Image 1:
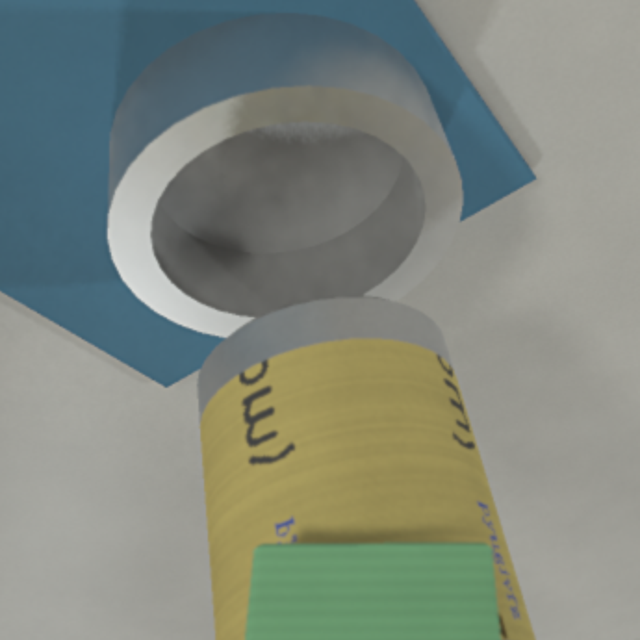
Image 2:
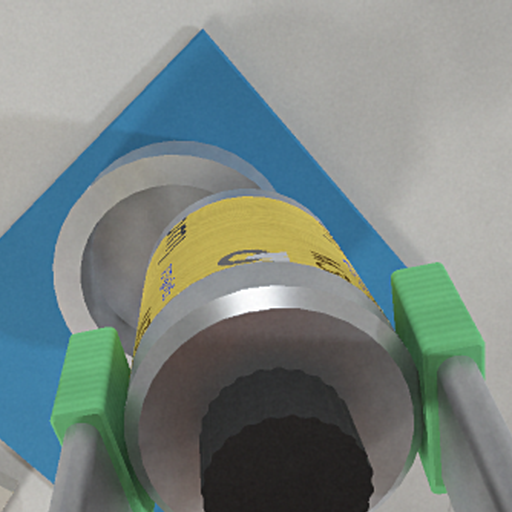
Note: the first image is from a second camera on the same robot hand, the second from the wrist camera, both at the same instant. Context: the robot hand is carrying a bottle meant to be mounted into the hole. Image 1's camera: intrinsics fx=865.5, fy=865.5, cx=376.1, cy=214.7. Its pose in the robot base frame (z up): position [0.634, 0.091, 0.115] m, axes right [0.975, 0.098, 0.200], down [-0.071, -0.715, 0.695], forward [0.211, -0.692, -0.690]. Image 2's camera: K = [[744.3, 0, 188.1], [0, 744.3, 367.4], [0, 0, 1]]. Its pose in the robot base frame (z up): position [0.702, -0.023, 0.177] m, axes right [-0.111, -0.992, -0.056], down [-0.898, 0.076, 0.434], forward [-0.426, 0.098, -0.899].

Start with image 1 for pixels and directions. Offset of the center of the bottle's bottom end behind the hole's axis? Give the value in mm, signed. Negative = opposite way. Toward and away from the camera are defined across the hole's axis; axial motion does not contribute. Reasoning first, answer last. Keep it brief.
Image 1: leading end at (322, 362), hole at (292, 230)
Image 2: leading end at (243, 284), hole at (176, 281)
Let g be the gap along the axis, d the offset away from image 1's camera, and s the offset to the right in image 1
s ≈ 0.8 mm
In image 1 it looks 21.2 mm out along the axis: 0.72 g + 0.69 d = 21.2
In image 2 it looks 13.2 mm across the axis (right is positive): 0.89 d - 0.46 s = 13.2
Solving: g = 14.8 mm, d = 15.2 mm
Answer: +15.2
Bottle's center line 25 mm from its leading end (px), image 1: (351, 515)
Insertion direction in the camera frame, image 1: [-0.20, -0.70, 0.69]
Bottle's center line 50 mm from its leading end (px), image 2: (268, 400)
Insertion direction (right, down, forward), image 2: [0.06, -0.43, 0.90]
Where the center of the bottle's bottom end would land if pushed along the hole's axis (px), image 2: (242, 261)
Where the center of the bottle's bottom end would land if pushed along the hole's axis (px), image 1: (308, 291)
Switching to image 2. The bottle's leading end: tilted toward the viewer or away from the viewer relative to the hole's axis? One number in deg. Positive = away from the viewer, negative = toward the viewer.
+1
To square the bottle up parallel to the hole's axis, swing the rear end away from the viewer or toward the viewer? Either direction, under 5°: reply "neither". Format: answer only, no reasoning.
neither
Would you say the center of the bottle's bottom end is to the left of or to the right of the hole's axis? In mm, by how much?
Right, 14.1 mm
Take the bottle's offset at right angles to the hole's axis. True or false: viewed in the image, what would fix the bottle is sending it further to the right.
False
